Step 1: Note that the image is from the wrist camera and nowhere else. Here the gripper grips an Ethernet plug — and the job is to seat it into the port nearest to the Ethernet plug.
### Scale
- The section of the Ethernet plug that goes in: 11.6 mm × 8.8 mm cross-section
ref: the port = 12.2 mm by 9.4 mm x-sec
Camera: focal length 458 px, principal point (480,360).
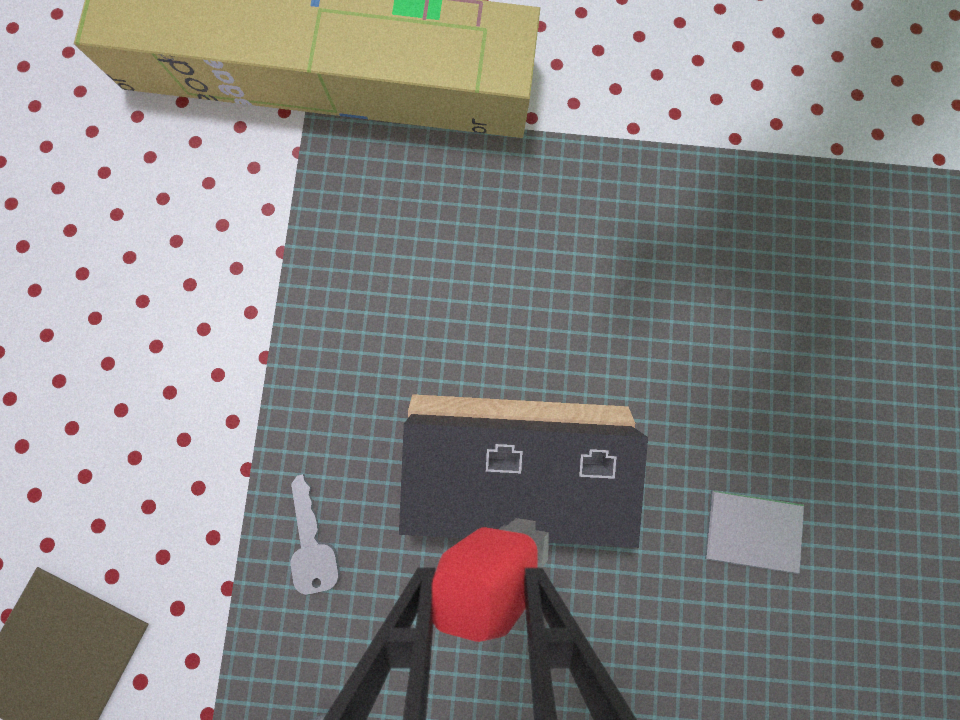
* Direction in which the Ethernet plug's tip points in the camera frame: [0.40, 0.06, 0.91]
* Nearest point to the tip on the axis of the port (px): (518,541)
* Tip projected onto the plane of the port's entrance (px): (508,461)
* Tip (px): (525,542)

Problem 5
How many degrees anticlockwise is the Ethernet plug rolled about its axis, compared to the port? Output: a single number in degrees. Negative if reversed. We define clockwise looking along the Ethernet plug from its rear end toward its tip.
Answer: +3

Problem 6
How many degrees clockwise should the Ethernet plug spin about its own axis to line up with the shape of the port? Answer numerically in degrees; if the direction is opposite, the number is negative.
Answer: +3

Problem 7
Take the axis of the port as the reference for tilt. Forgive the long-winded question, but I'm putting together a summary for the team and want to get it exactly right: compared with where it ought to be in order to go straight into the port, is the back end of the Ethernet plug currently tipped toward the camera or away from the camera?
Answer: Toward
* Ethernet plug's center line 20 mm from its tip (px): (495,571)

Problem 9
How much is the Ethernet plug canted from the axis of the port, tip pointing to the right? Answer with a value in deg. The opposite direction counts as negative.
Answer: +22
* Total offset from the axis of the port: 2 mm
